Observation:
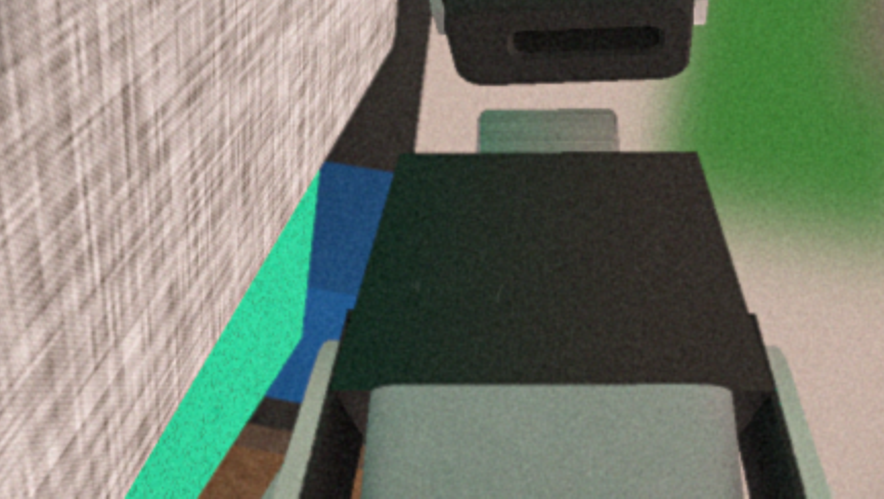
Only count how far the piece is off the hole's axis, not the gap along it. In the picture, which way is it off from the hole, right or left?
left

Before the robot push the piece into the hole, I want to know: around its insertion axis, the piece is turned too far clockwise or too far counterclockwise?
Too far clockwise

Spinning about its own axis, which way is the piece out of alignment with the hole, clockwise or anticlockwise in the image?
It's out clockwise.

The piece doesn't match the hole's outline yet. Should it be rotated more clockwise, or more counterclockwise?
It should be rotated more counterclockwise.

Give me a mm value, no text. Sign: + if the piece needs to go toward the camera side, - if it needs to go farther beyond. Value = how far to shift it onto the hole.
2.1
